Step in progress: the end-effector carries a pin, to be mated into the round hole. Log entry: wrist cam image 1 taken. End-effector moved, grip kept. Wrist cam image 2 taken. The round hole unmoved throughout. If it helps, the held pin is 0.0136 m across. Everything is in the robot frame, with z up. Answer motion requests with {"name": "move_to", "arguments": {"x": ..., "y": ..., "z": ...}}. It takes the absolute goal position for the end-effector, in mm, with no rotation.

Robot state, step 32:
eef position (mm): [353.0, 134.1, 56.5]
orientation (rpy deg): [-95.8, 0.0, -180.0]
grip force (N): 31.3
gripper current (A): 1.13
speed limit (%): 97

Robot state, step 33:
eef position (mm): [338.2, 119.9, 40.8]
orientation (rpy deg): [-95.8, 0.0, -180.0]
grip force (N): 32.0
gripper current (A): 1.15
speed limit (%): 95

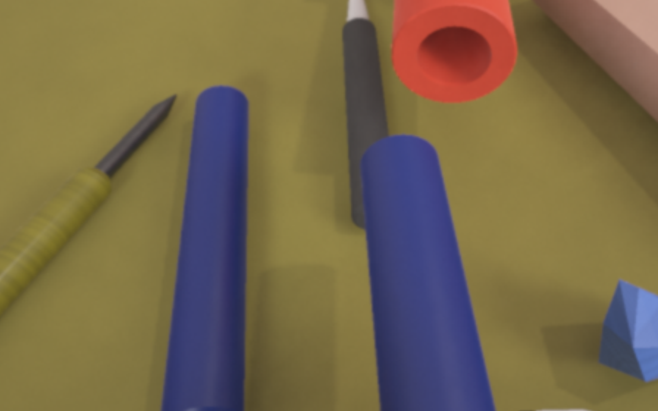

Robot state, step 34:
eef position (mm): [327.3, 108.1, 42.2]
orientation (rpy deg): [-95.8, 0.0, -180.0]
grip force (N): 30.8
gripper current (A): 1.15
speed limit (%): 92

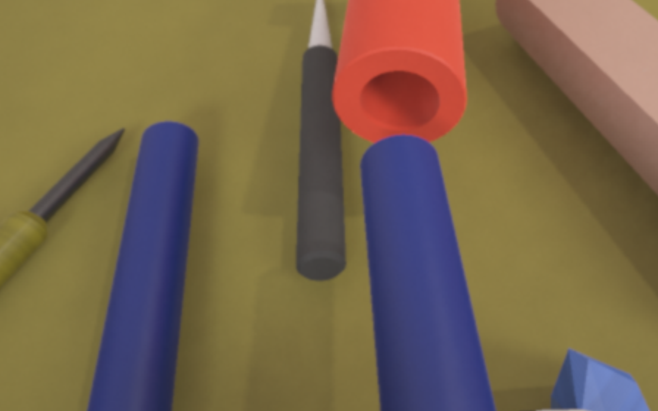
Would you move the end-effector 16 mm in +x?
{"name": "move_to", "arguments": {"x": 343.3, "y": 108.1, "z": 42.2}}

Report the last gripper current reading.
1.15 A

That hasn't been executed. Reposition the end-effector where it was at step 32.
{"name": "move_to", "arguments": {"x": 353.0, "y": 134.1, "z": 56.5}}
